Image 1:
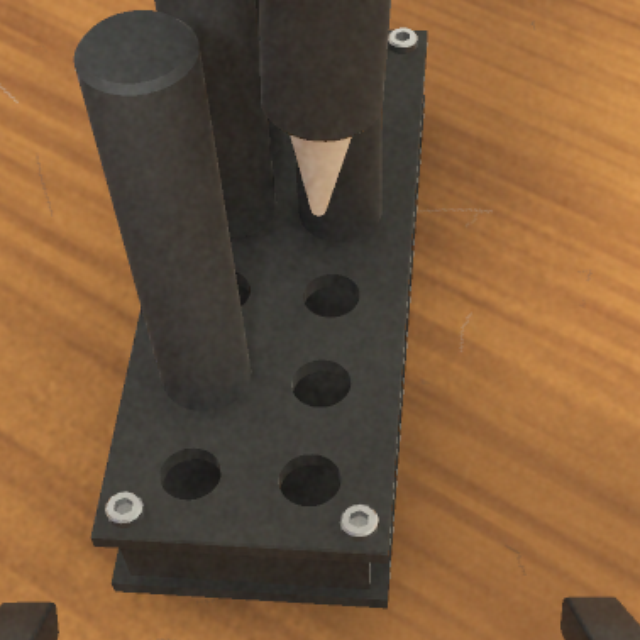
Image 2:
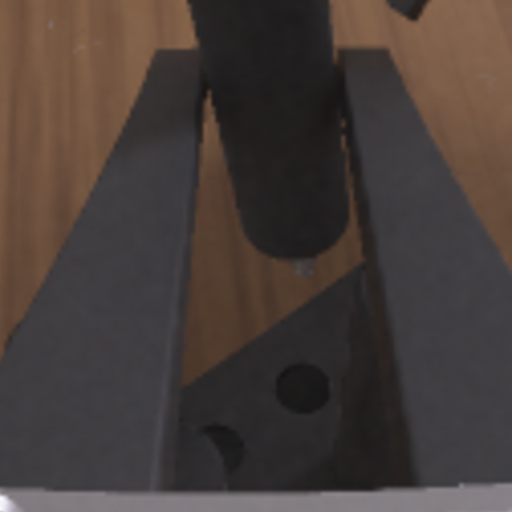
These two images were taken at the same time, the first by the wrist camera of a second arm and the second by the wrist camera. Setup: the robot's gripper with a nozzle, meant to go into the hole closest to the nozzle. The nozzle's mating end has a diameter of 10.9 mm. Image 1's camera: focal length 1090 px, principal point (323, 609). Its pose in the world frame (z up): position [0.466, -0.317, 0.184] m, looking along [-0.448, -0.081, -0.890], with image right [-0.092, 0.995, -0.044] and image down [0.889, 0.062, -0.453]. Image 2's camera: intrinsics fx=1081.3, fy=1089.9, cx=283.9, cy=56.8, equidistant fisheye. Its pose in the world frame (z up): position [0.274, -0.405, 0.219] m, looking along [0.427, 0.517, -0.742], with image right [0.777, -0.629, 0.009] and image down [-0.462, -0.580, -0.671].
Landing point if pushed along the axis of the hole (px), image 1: (329, 385)
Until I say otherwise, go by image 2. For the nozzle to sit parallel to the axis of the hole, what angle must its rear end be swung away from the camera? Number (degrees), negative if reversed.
+1
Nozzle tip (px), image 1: (318, 211)
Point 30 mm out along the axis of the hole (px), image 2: (307, 316)
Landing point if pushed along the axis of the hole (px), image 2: (299, 381)
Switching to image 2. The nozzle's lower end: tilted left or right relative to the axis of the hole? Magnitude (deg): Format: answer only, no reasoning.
Right, 6°
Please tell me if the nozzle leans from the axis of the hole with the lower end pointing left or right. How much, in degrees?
Right, 6°
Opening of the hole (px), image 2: (303, 388)
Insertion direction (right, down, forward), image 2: [-0.01, 0.67, 0.74]
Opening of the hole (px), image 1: (321, 383)
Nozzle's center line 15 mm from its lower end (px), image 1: (321, 122)
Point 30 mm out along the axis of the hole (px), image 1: (312, 266)
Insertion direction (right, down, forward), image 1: [0.04, 0.45, 0.89]
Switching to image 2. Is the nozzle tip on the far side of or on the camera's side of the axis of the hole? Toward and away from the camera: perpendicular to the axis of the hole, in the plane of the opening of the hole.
Far side
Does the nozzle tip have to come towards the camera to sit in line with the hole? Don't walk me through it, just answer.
Yes
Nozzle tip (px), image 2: (305, 273)
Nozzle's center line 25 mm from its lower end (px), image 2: (290, 187)
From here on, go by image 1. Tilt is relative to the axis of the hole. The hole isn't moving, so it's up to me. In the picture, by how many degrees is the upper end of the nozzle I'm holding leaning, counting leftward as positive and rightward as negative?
-4°
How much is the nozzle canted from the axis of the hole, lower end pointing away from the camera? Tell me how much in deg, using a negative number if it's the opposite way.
-4
